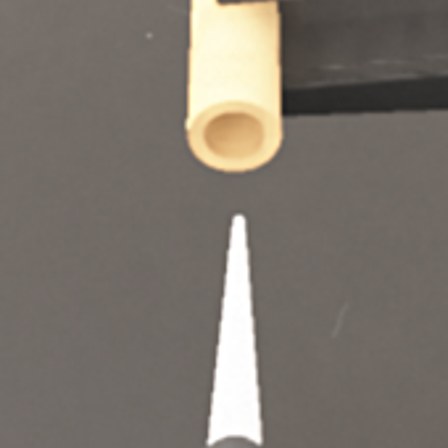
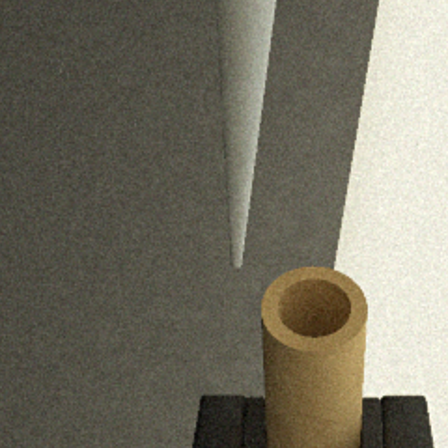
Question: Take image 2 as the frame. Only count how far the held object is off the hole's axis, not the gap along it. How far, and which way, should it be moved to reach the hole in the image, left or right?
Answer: 7.3 mm right
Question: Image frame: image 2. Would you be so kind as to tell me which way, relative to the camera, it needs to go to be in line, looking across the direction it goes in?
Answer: Toward the camera
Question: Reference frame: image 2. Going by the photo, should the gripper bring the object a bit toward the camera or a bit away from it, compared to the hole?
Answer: A bit toward the camera, 0.6 mm.
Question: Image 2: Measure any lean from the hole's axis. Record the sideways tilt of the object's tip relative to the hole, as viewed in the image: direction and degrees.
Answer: Left, 4°
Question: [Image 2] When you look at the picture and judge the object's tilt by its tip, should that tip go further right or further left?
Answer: The tip should go further right.
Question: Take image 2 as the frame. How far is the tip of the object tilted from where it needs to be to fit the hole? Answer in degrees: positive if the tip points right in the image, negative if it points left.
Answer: -4°
